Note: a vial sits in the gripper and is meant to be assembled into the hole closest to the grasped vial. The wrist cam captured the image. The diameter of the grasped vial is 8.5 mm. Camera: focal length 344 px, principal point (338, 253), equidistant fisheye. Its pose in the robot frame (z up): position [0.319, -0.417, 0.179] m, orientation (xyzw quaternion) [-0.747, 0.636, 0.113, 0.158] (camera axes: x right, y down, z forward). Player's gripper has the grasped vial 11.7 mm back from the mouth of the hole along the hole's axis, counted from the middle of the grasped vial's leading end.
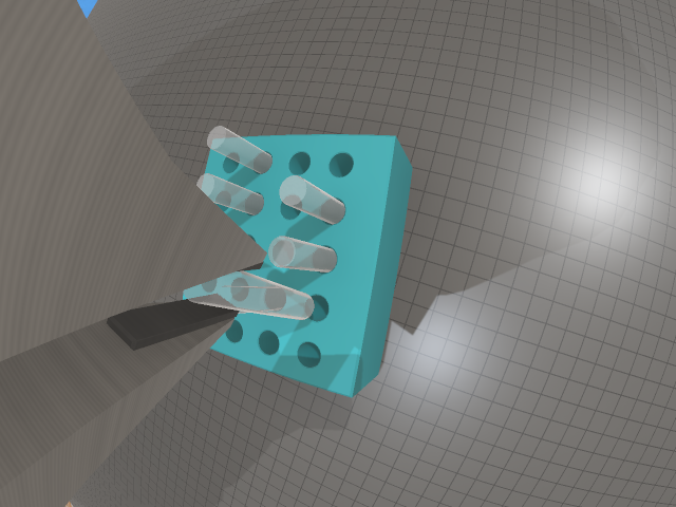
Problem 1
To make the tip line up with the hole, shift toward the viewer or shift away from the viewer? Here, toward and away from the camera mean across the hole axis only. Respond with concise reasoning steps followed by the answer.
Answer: Tip at (302, 306), hole at (315, 308)
Gap along the axis ≈ 11.7 mm
Pushed straight in, it lands at (318, 304)
Its miss has a component of 2.7 px toward the viewer
Scale that way ≈ 2.64 px/mm
Offset = 2.7 / 2.64 = 1.0 mm
So: Away
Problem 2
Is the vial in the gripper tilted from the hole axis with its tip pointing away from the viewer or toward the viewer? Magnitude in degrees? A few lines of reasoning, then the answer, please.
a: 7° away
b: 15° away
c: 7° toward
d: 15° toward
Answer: Tip at (302, 306)
30 mm back along its center line: (254, 294)
If it were straight, that would be at (243, 311)
The difference has a component of 11.8 px toward the viewer
At about 3.4 px/mm, that's 11.8 / 3.4 = 3.5 mm
Its rear end leans asin(3.5 / 30) = 7° that way, so its tip points away from the viewer
So: a
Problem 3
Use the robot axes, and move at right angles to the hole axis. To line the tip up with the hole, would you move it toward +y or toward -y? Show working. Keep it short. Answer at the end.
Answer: Move toward the bottom of the picture ≈ 1.1 mm, along [-0.95, -0.31, 0.00]
Move away from the viewer ≈ 1.0 mm, along [-0.31, 0.95, 0.00]
y: 1.1 × -0.31 + 1.0 × 0.95 = 0.6 mm
So: +y
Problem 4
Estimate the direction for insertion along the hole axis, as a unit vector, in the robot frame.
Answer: [0.00, 0.00, -1.00]
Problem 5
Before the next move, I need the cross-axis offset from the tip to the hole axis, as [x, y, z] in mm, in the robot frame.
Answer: [-1.3, 0.7, 0.0]
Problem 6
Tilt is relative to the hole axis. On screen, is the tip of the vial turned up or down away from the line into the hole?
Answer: down
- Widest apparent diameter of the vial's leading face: 24 px
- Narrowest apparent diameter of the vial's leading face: 23 px
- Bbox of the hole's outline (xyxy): [304, 295, 328, 321]
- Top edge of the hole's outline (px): (314, 295)
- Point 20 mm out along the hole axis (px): (286, 311)
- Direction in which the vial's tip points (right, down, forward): [0.27, 0.23, 0.93]
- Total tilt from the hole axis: 10°
